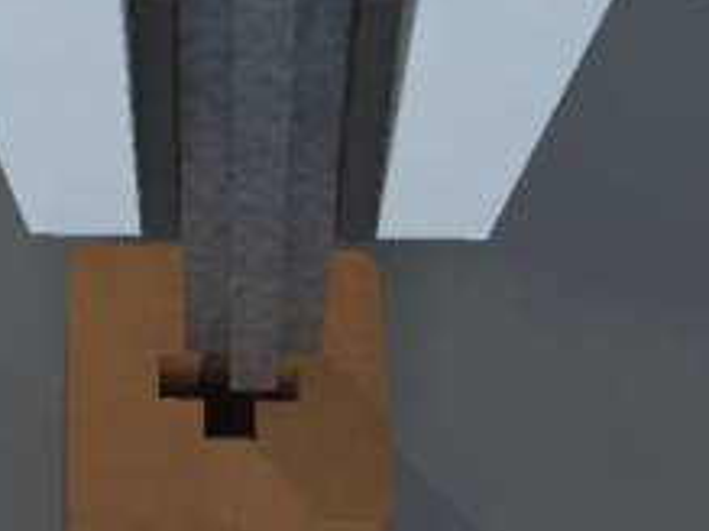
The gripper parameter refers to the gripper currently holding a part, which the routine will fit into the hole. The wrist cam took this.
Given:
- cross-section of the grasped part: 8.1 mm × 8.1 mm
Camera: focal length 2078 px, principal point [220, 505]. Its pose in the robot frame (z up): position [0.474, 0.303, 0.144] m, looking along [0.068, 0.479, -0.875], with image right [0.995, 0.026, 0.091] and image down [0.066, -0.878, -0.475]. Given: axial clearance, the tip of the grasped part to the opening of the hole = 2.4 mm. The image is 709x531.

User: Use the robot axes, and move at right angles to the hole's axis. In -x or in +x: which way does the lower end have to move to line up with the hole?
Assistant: -x
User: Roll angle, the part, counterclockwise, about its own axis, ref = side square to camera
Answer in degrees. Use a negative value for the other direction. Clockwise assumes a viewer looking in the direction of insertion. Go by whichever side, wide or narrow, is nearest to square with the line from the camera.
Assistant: 1
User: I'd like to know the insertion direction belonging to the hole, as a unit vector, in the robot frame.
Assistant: [0.00, 0.00, -1.00]
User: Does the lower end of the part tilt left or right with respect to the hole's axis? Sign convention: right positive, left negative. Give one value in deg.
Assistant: 5
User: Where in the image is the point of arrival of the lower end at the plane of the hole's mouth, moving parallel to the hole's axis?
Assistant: [248, 354]
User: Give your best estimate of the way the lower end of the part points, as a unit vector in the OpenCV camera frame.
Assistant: [0.00, 0.48, 0.88]
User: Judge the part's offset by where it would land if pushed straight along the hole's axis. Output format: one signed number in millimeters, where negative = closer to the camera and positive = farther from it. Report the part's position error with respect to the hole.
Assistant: 1.9
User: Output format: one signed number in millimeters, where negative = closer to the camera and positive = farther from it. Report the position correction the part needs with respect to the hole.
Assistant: -1.9
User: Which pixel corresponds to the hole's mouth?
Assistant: [228, 378]
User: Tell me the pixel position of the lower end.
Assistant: [252, 332]
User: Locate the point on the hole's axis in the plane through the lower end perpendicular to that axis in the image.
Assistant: [232, 356]
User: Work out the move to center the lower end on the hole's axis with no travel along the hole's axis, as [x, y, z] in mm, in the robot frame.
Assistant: [-1.2, -1.8, 0.0]
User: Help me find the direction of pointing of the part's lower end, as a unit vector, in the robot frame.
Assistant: [0.09, 0.00, -1.00]
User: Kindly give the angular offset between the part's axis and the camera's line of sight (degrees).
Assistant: 33
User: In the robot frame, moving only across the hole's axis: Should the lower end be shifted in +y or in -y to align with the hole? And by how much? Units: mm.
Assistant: 1.8 mm -y
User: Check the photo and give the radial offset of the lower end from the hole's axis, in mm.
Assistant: 2.1
